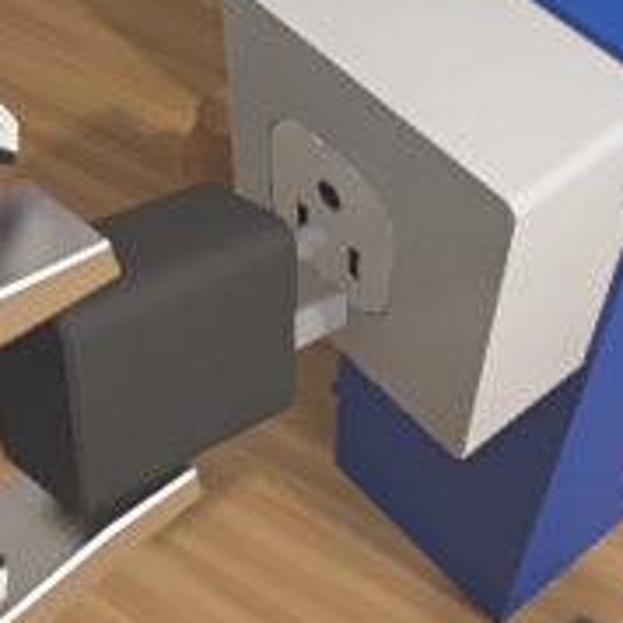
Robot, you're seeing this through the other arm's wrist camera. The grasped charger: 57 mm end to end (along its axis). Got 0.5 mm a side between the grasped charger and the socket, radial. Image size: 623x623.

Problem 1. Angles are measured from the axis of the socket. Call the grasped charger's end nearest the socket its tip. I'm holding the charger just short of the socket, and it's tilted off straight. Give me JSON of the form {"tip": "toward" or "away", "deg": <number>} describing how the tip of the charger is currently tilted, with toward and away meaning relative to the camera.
{"tip": "away", "deg": 14}
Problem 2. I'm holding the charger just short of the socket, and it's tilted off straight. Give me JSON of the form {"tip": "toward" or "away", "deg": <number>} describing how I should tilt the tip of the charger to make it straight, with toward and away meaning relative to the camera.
{"tip": "toward", "deg": 14}
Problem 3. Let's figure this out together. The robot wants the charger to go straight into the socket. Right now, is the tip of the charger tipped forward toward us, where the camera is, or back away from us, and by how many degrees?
Back away from us, 14 degrees.
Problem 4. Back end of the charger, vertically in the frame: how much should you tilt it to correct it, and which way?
8°, down
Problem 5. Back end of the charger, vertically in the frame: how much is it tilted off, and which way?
8°, up
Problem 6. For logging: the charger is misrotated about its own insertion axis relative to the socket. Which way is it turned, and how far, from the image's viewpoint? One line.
counterclockwise 17 degrees
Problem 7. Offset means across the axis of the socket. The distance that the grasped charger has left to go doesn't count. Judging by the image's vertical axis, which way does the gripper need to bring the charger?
Up
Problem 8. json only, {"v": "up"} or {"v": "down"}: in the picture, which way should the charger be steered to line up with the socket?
{"v": "up"}
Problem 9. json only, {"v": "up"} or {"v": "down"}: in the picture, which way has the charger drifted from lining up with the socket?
{"v": "down"}
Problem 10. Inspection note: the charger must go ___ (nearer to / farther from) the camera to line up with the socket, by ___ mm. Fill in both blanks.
Nearer to, 7.9 mm
